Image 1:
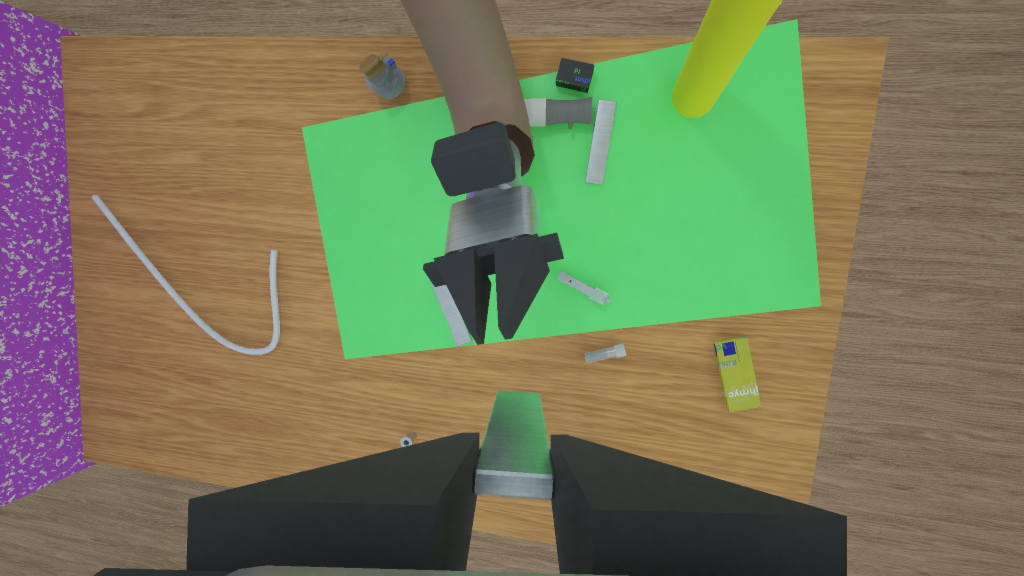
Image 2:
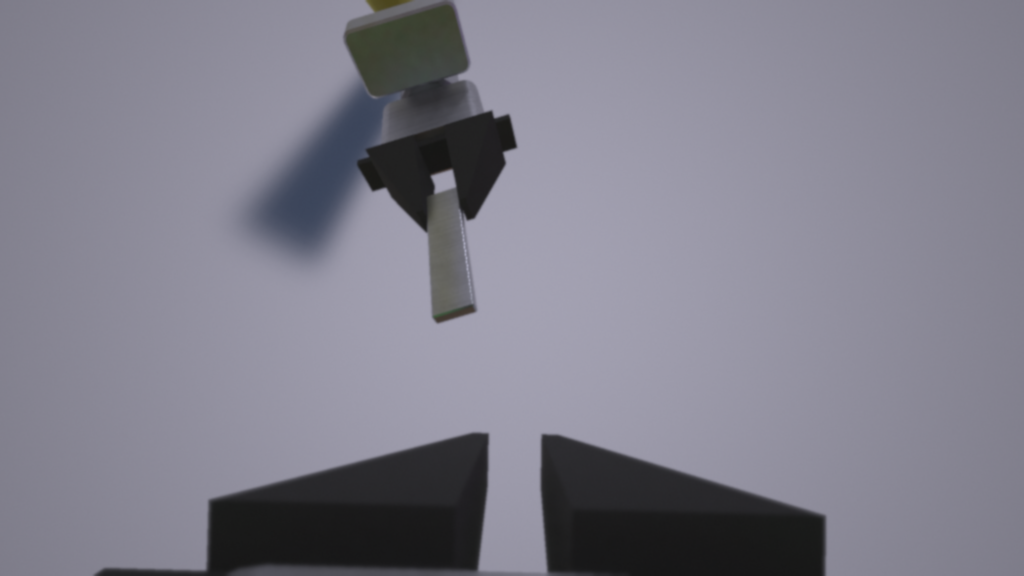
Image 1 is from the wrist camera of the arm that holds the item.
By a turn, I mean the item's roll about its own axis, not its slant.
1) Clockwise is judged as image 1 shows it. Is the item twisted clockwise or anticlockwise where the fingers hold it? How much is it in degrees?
2.3° clockwise

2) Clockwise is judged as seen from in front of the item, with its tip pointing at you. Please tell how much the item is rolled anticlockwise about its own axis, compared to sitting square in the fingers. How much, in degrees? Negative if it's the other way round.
2.3

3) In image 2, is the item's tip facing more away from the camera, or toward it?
Toward

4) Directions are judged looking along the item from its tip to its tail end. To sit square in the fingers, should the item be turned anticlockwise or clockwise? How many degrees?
2.3° clockwise

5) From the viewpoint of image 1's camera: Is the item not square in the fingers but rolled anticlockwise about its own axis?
No
